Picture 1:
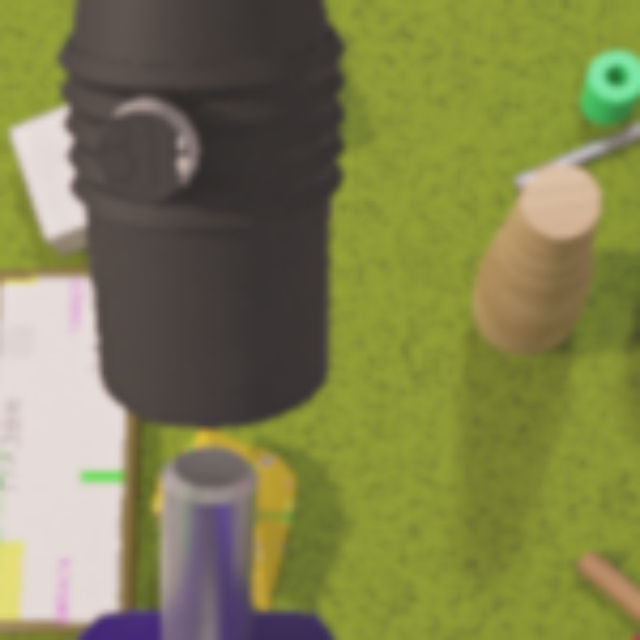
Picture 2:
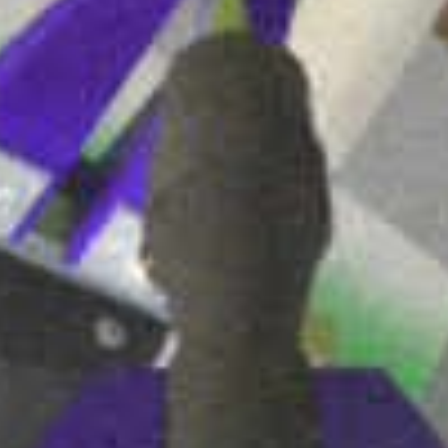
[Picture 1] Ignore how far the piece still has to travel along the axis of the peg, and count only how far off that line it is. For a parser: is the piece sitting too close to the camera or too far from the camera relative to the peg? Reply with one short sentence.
It is too far from the camera.
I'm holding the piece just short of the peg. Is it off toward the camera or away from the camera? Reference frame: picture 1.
It's off away from the camera.
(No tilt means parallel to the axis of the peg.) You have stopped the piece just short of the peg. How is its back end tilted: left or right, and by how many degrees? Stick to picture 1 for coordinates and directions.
Left, 3°
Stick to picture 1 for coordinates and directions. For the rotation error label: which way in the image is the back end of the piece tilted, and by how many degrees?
Left, 3°
